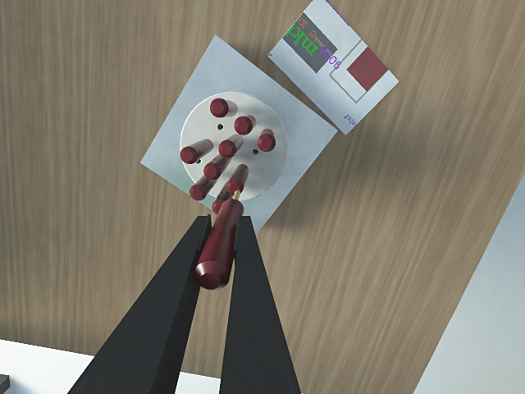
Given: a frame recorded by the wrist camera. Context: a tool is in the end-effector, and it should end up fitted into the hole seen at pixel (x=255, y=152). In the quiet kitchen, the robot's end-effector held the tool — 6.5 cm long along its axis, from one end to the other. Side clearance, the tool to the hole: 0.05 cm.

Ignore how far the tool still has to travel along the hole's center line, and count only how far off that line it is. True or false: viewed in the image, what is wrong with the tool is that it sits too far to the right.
False
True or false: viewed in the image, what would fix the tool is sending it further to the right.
True
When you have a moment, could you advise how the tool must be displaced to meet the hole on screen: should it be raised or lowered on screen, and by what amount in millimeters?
Raised, 8.7 mm
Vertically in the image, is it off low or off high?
Low
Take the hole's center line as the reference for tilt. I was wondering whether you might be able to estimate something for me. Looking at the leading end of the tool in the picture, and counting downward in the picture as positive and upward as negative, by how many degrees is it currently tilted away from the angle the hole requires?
-5°
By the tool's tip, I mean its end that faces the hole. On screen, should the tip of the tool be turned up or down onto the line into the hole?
down
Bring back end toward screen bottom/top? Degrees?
Toward screen top, 5°
